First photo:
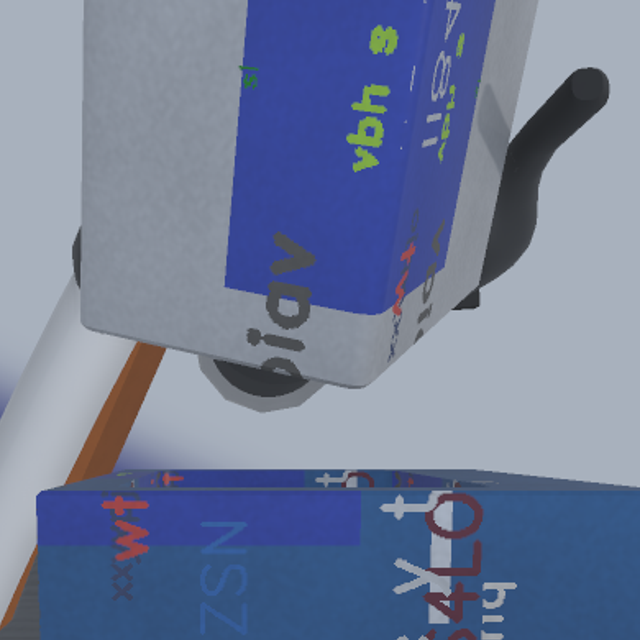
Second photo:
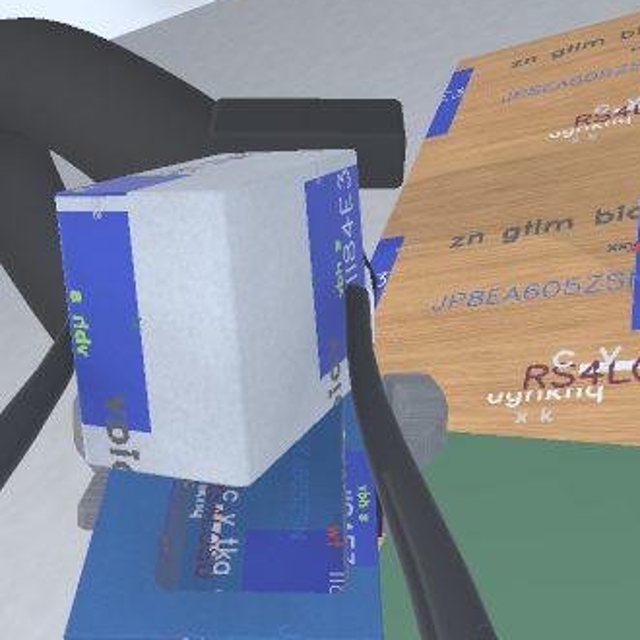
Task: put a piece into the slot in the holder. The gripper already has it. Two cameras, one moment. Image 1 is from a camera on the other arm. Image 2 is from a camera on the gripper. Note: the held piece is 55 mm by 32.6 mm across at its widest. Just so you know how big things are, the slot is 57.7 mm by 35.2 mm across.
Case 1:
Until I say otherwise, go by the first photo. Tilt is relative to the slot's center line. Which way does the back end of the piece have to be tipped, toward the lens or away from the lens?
Away from the lens
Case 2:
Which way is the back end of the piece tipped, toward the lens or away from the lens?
Toward the lens
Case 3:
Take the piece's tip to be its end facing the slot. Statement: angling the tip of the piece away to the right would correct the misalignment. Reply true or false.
true
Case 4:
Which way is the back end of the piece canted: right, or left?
It's canted right.
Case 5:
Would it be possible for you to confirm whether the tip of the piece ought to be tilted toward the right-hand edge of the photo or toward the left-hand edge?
It ought to be tilted toward the right-hand edge.
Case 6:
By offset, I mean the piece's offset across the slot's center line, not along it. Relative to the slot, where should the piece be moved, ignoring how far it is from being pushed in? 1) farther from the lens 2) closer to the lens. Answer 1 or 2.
2
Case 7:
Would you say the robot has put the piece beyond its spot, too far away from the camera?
Yes
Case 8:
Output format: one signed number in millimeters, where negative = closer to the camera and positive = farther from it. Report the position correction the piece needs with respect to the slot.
-6.1
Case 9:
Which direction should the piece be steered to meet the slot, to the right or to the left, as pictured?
It should be steered to the left.
